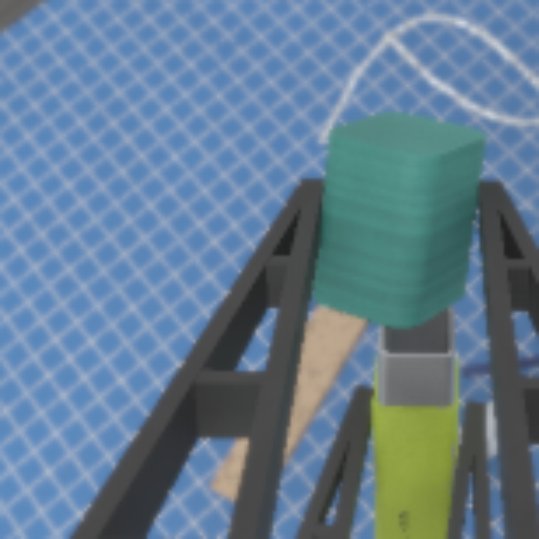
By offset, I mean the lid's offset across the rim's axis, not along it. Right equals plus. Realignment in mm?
4.2 mm

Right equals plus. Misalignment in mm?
-4.2 mm

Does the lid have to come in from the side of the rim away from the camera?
No

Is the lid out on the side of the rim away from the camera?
No

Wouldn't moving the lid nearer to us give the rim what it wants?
No

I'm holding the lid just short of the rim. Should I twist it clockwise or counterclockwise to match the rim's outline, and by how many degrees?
Counterclockwise, 28 degrees.

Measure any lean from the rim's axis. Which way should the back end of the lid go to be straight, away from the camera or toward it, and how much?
Toward the camera, 8 degrees.

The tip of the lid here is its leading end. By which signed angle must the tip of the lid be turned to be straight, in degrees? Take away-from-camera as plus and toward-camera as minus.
+8°

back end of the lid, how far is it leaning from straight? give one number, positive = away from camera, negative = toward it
+8°

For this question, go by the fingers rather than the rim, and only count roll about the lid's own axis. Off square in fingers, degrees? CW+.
+27°

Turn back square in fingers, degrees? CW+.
-27°

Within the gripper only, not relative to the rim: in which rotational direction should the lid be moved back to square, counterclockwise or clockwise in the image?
Counterclockwise

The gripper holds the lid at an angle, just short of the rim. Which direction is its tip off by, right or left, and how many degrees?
Left, 6 degrees

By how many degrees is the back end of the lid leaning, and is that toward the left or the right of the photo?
6°, toward the right.
